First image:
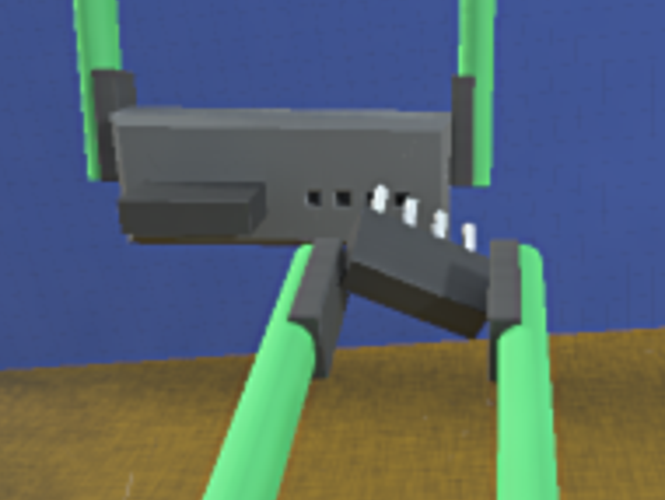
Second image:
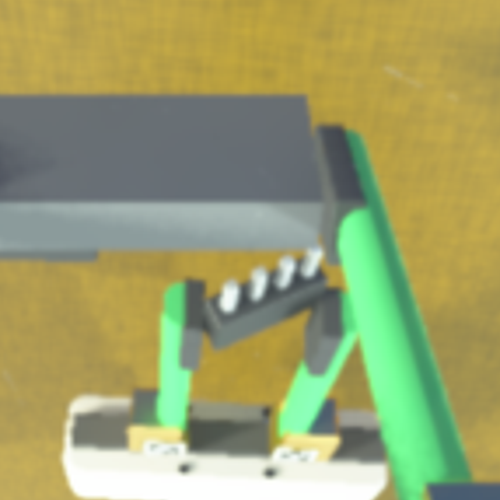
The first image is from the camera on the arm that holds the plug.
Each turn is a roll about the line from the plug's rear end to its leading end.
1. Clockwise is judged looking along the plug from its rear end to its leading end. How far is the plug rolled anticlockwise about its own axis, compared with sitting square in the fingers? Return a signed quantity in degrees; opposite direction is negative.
-27
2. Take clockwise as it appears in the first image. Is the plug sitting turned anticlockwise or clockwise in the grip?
clockwise
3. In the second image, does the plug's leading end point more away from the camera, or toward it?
toward
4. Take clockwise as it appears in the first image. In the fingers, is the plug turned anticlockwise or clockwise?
clockwise
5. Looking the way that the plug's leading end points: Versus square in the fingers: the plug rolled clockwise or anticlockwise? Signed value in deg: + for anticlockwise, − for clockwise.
-27
